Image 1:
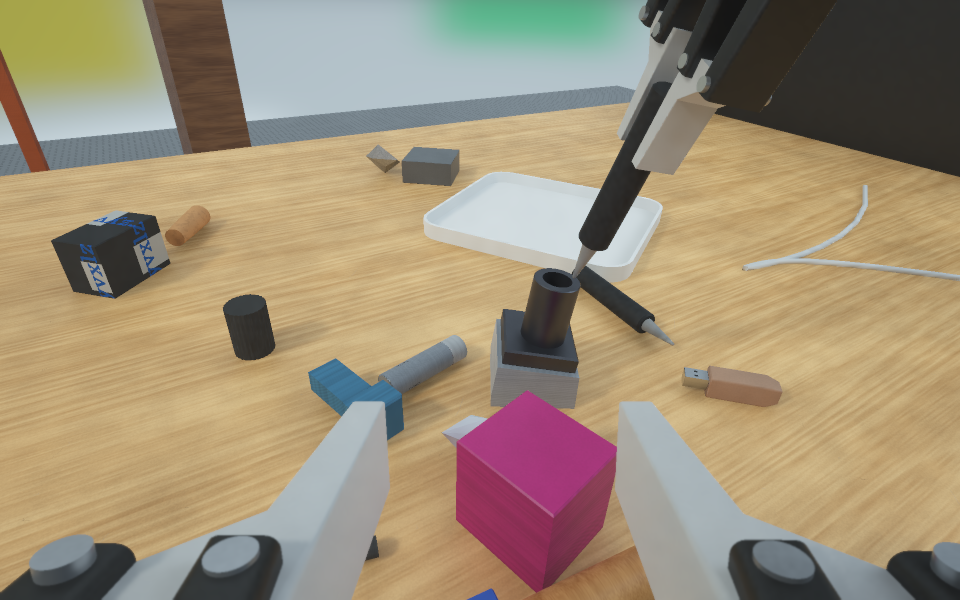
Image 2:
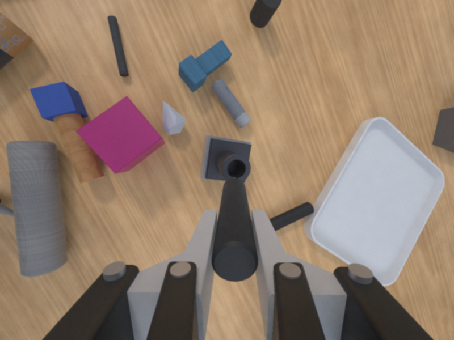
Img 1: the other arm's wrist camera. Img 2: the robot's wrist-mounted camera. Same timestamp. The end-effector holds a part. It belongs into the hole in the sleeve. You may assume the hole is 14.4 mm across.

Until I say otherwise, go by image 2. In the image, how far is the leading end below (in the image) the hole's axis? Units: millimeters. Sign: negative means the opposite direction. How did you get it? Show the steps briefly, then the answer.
Leading end at [234, 178], hole at [236, 168]
Gap along the axis ≈ 3.4 mm
Pushed straight in, it lands at [232, 177]
Its miss has a component of 8.4 px down in the image
Scale that way ≈ 1.31 px/mm
Offset = 8.4 / 1.31 = 6.4 mm
=> 6.4
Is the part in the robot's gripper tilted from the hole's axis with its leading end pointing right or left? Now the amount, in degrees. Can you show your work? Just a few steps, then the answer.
Leading end at [234, 178]
50 mm back along its center line: [234, 206]
If it were straight, that would be at [259, 199]
The difference has a component of 24.1 px left
At about 1.93 px/mm, that's 24.1 / 1.93 = 12.5 mm
Its tail end leans asin(12.5 / 50) = 14° that way, so its leading end points right
=> right, 14 degrees
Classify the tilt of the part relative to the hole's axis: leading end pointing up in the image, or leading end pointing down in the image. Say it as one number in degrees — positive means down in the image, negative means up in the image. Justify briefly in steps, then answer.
Leading end at [234, 178]
50 mm back along its center line: [234, 206]
If it were straight, that would be at [259, 199]
The difference has a component of 5.9 px down in the image
At about 1.92 px/mm, that's 5.9 / 1.92 = 3.1 mm
Its tail end leans asin(3.1 / 50) = 4° that way, so its leading end points up in the image
=> -4
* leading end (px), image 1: [573, 277]
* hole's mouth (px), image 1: [557, 279]
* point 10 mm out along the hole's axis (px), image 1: [562, 261]
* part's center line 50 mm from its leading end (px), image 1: [620, 189]
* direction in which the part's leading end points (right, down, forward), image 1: [-0.25, 0.67, 0.70]
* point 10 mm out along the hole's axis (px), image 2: [240, 171]
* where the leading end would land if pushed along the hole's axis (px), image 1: [572, 283]
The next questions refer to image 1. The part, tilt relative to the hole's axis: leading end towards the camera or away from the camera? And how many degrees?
away, 12 degrees
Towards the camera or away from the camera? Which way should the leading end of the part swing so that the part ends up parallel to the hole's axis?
towards
